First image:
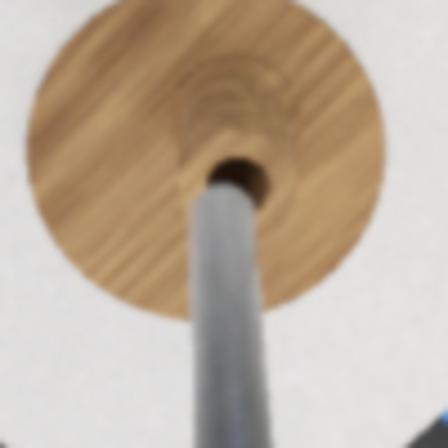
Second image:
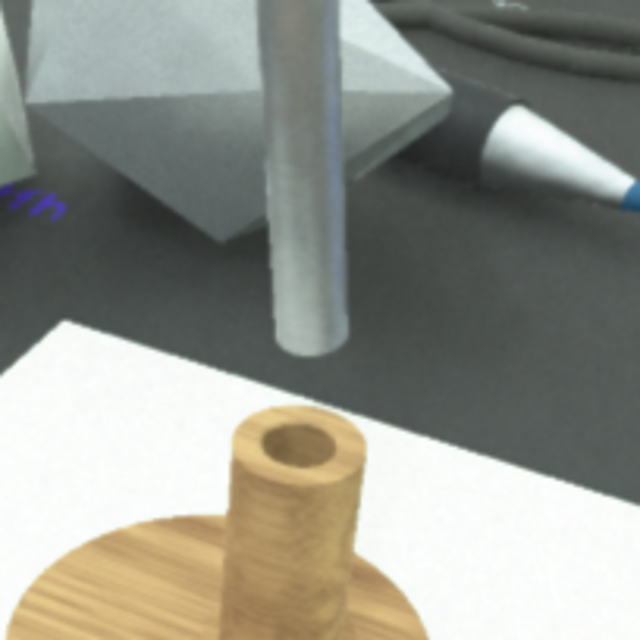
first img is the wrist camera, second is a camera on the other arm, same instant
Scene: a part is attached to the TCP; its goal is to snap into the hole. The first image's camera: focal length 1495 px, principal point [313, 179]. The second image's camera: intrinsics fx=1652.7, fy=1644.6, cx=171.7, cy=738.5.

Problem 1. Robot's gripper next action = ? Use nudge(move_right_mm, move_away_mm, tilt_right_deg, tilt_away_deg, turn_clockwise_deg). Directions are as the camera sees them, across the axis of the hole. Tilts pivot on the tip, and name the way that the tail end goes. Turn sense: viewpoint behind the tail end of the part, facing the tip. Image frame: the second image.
nudge(-0.2, -2.3, 7, 4, 0)

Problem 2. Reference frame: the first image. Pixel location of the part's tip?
[221, 213]

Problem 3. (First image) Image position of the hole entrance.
[237, 187]

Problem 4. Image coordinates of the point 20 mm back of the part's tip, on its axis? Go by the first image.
[226, 303]

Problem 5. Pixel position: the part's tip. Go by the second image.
[312, 334]

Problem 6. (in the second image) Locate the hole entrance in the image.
[299, 443]

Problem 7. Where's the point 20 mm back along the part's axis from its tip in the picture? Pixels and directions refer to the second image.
[304, 158]

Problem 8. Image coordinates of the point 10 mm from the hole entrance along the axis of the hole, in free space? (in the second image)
[307, 364]

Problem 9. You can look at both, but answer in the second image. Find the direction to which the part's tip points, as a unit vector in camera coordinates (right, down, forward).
[0.10, 0.65, 0.75]

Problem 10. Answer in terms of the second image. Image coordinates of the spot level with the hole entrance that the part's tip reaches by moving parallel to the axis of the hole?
[302, 431]

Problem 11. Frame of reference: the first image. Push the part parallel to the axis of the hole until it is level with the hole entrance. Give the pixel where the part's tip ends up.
[221, 180]

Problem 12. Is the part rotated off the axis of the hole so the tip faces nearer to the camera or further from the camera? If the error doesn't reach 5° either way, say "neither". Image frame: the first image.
Nearer
